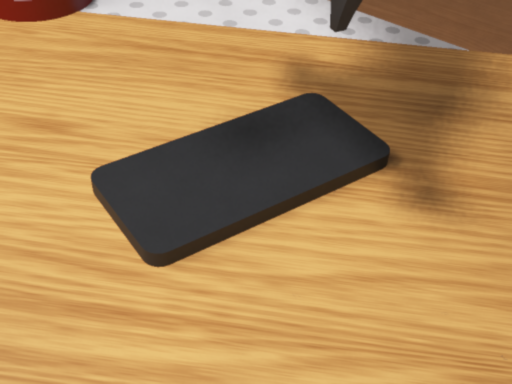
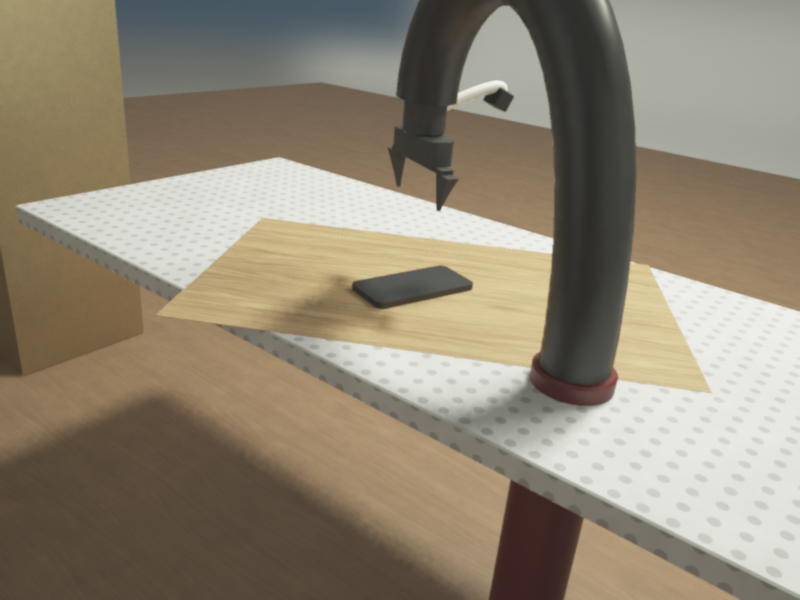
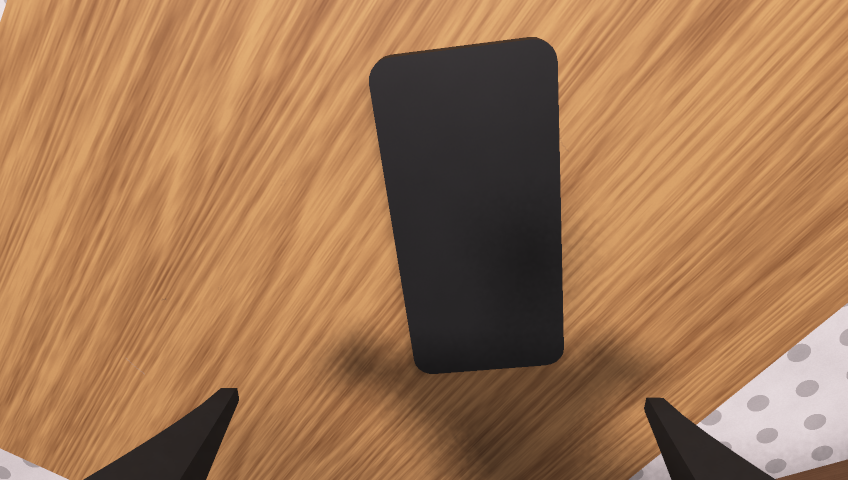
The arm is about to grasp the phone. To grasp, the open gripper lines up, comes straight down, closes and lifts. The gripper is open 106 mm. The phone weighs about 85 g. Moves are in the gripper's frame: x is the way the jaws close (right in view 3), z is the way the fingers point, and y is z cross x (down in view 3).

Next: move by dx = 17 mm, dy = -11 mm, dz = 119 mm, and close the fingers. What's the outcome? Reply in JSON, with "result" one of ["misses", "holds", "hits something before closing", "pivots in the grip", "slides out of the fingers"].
{"result": "holds"}

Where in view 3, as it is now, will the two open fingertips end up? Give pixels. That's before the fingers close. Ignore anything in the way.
(361, 194) and (599, 196)

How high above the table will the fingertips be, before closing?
2 mm
